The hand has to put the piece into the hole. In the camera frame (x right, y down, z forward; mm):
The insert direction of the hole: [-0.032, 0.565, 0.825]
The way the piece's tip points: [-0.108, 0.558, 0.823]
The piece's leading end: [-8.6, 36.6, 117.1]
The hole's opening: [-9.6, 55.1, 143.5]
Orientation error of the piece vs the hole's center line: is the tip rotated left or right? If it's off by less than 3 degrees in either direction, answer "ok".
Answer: Left
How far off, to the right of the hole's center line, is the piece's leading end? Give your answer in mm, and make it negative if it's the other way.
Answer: 0
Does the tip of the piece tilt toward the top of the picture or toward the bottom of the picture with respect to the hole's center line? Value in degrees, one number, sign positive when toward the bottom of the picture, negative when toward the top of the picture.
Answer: 0
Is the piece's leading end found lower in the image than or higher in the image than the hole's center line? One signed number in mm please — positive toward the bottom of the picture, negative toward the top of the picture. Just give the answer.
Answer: 0
